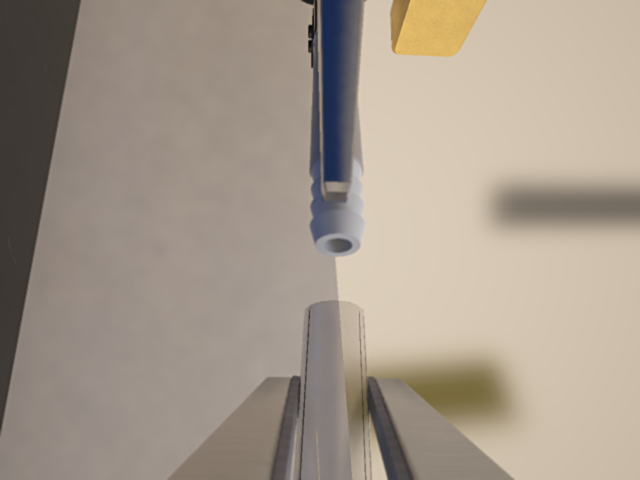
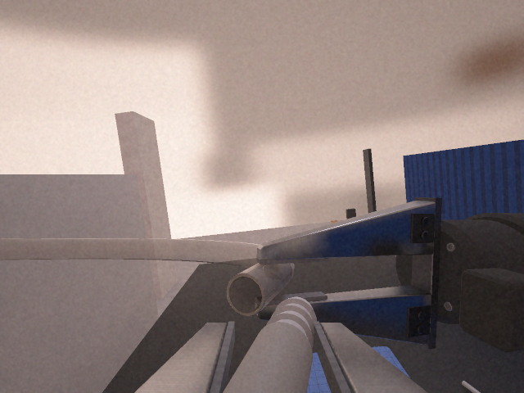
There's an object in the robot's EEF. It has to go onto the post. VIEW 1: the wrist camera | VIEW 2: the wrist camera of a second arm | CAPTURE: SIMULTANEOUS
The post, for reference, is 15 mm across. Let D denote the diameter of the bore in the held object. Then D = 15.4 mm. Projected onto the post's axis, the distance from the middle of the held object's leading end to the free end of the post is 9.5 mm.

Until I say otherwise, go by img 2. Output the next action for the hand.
Swing the object's tail end 5° to the left, pivoting on its leading end. Move the object 24.0 mm to the right and 0.8 mm toward the bottom of the picture. Then push it straight on.
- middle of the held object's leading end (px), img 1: (334, 313)
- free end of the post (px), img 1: (337, 245)
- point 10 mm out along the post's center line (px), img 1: (338, 281)
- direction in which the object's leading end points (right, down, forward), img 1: [0.03, -0.80, 0.60]
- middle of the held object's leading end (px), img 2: (245, 294)
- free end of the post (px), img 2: (297, 312)
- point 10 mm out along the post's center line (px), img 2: (301, 302)
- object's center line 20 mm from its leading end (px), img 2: (262, 282)
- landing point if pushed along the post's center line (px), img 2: (236, 303)
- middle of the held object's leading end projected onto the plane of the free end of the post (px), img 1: (333, 284)
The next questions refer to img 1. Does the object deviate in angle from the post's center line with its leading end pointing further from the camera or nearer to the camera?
further
